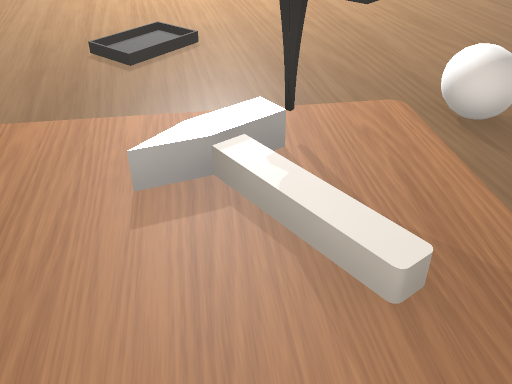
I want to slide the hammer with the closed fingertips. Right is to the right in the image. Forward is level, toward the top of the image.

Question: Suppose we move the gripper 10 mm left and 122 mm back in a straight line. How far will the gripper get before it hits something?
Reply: About 21 mm
